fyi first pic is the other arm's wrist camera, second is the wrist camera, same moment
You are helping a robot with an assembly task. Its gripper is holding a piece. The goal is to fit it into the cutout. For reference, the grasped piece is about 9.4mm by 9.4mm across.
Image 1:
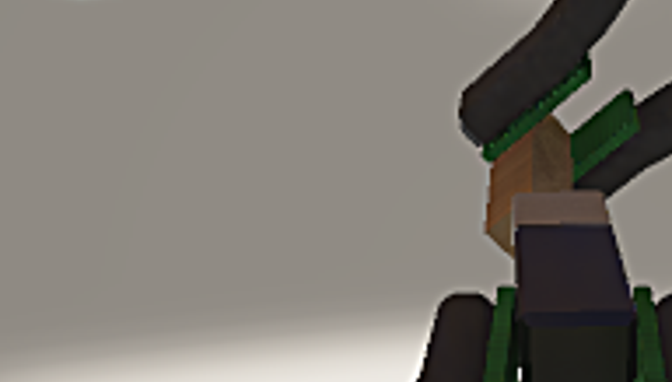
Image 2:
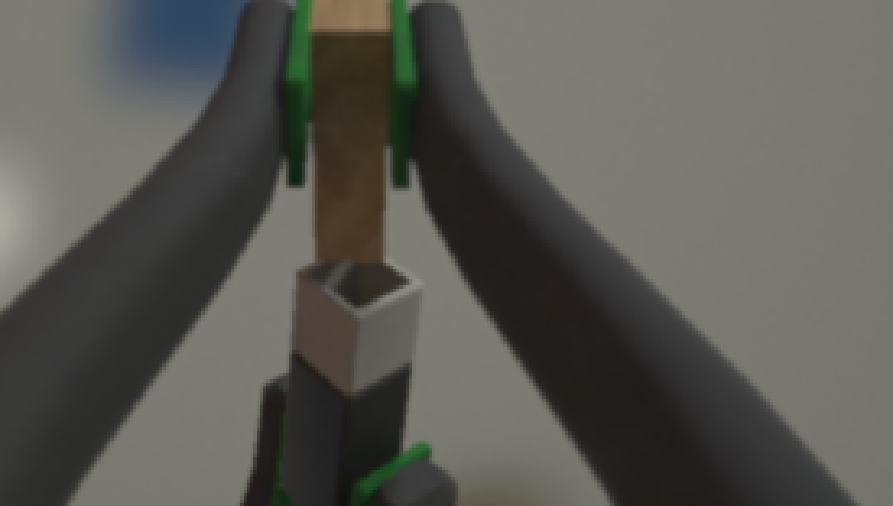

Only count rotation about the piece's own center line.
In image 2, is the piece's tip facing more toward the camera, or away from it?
Away
